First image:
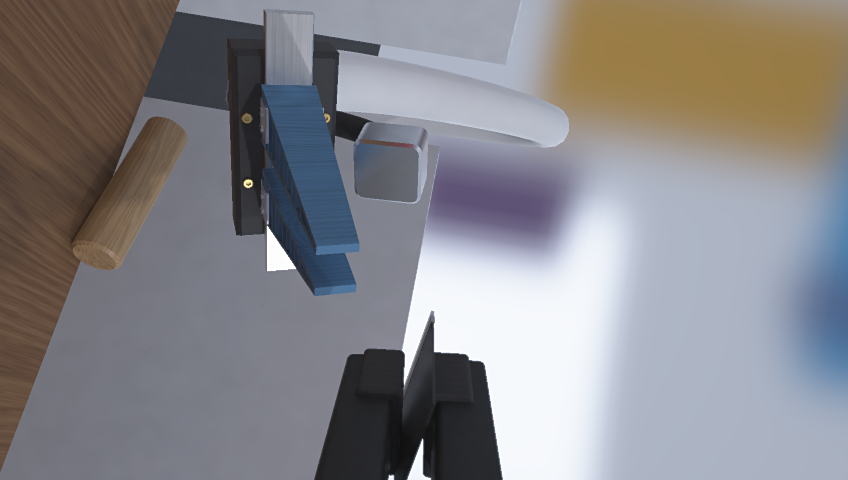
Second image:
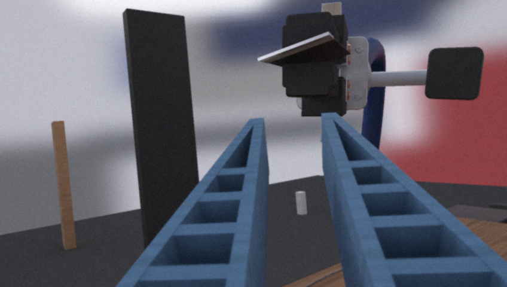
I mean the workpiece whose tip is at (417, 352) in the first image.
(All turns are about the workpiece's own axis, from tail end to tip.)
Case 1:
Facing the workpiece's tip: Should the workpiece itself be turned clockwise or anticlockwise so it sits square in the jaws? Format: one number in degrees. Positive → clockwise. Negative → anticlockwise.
16
